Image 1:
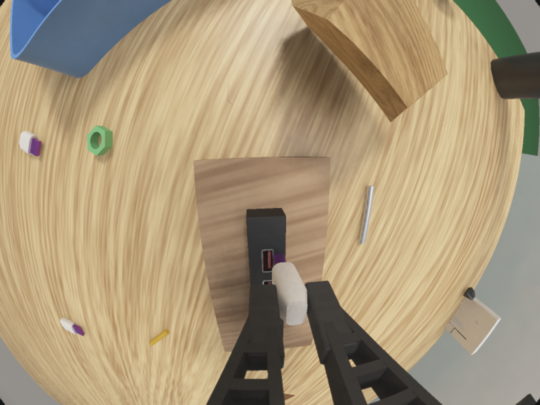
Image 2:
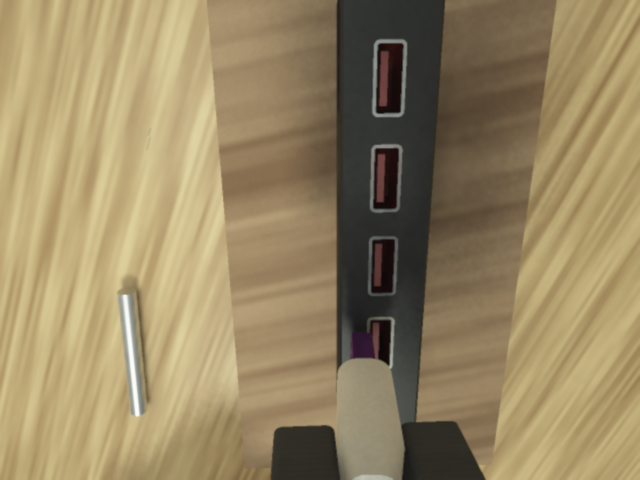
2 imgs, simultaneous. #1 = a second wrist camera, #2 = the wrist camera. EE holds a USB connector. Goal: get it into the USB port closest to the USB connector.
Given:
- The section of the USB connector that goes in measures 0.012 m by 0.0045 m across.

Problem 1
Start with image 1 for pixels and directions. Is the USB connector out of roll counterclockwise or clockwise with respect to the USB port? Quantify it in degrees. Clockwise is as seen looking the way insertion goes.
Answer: Clockwise, 1°

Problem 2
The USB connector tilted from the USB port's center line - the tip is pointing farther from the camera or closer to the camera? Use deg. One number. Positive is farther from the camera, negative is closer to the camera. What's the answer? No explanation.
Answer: 2
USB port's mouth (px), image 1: (267, 261)
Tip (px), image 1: (278, 264)
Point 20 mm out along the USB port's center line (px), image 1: (271, 284)
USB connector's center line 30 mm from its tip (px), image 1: (292, 303)
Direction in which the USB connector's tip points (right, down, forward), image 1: [-0.14, -0.21, 0.97]
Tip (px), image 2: (360, 355)
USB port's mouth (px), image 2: (379, 343)
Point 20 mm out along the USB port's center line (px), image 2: (394, 402)
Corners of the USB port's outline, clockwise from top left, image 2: (369, 319), (391, 319), (389, 367), (368, 367)
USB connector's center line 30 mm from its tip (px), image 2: (369, 472)
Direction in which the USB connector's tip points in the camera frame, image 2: [0.04, -0.35, 0.94]
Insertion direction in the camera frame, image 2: [-0.01, -0.32, 0.95]
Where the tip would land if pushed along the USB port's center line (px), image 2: (358, 344)
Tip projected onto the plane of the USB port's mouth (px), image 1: (277, 260)

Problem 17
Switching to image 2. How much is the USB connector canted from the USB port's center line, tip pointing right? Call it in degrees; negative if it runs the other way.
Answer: 3

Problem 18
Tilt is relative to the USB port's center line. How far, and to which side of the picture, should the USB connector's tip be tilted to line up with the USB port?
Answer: 3° to the left
